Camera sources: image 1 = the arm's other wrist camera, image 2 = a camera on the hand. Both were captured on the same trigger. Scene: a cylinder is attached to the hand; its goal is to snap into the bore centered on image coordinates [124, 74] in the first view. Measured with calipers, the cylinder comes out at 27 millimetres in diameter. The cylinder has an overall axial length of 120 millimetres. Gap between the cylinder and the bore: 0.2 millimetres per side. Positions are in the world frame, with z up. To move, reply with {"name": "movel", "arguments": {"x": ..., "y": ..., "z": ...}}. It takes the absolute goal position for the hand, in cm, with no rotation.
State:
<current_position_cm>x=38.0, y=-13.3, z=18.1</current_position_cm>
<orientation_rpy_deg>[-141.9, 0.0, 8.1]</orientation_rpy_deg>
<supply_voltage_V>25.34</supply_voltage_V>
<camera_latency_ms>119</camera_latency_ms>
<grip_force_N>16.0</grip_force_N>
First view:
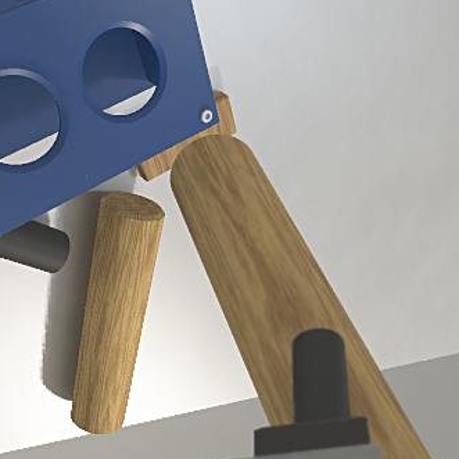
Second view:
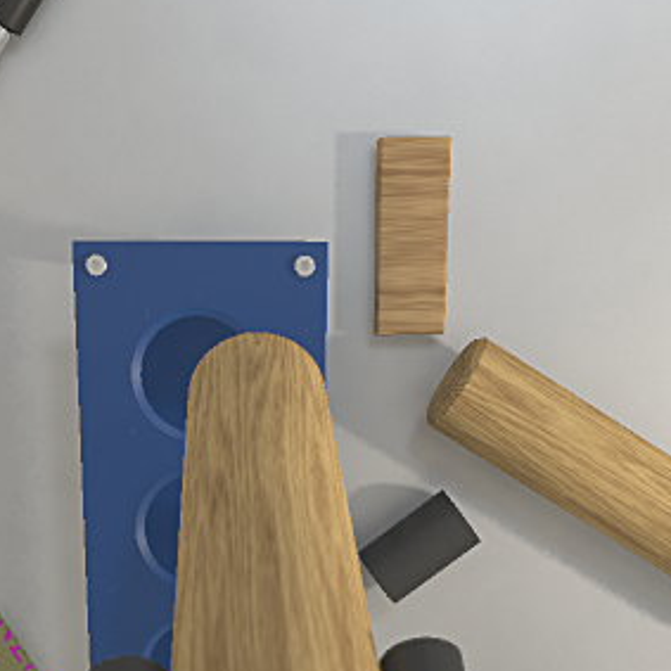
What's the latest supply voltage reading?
25.34 V
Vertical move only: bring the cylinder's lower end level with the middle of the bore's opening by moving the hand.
{"name": "movel", "arguments": {"x": 38.0, "y": -13.3, "z": 13.3}}
